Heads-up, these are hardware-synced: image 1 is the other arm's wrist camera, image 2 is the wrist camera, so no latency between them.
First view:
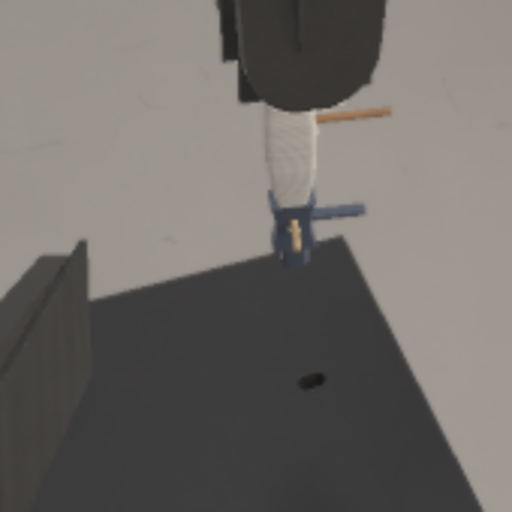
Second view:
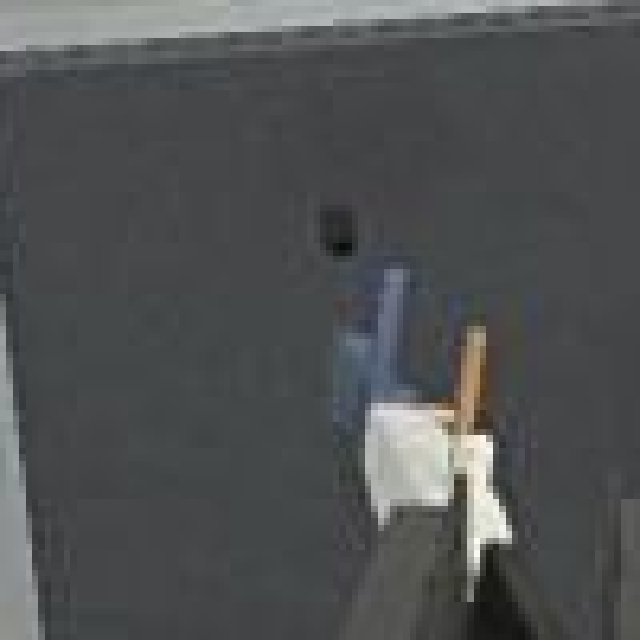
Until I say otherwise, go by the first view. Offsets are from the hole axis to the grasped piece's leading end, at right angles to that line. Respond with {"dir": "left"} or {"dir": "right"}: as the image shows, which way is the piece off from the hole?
{"dir": "left"}
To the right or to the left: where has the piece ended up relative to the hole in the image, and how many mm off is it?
To the left, 2.2 mm
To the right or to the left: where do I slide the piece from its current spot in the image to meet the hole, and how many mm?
To the right, 2.2 mm
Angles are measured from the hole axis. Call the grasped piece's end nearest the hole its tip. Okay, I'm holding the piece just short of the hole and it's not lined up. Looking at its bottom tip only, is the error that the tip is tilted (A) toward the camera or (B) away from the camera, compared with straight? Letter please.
B
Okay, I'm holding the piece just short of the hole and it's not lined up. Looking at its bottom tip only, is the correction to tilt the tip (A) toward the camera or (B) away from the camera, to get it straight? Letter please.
A
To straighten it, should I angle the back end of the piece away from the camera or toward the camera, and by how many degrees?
Away from the camera, 11.8 degrees
